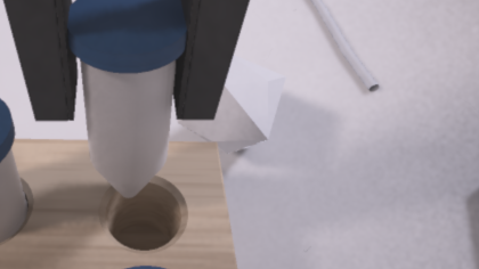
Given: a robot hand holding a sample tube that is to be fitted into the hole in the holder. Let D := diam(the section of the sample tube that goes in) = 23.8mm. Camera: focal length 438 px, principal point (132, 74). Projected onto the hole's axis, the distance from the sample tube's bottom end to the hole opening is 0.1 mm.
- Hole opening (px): (143, 210)
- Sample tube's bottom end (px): (128, 190)
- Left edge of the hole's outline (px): (105, 210)
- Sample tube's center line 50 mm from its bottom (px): (128, 80)
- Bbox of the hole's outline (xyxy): [105, 178, 181, 247]
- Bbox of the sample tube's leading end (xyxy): [119, 182, 137, 197]
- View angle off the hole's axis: 31°
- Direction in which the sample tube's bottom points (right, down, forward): [0.00, 0.75, 0.66]
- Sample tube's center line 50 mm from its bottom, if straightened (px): (128, 80)
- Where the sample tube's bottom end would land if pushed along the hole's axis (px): (128, 190)

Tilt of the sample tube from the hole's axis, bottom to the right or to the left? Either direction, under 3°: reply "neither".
neither

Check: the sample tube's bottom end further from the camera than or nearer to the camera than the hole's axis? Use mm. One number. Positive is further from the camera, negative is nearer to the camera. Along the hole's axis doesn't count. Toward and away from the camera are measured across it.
7.5

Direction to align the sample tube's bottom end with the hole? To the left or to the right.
Right
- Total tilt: 0°
